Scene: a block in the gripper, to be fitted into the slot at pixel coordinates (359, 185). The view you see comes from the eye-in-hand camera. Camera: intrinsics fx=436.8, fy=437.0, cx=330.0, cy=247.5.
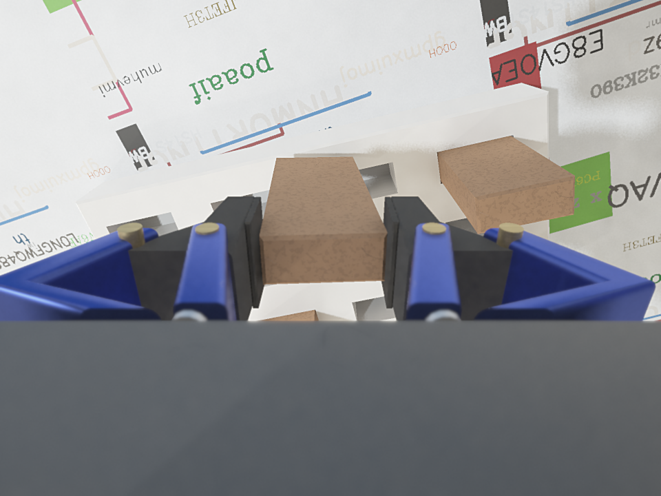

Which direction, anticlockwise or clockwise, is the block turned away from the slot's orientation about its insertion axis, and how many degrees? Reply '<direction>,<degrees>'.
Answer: clockwise,13
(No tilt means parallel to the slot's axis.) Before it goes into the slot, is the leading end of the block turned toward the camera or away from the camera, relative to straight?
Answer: away
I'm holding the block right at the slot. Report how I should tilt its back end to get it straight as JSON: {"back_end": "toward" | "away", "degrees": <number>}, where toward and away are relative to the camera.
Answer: {"back_end": "away", "degrees": 2}
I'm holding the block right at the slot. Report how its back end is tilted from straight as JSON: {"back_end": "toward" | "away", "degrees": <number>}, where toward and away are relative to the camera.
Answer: {"back_end": "toward", "degrees": 2}
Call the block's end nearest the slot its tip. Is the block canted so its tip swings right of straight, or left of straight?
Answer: Left
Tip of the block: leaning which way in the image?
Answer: Left
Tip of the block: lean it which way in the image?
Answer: Right
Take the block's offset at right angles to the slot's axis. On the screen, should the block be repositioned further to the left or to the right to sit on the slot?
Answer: It should be repositioned further to the right.
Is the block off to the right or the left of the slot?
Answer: It's off to the left.
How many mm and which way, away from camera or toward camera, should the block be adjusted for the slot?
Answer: 10 mm away from the camera.
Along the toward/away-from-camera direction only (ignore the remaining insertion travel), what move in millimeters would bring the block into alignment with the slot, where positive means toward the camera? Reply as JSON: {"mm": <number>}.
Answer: {"mm": -10}
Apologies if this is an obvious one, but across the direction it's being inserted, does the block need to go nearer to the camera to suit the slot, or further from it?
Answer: further
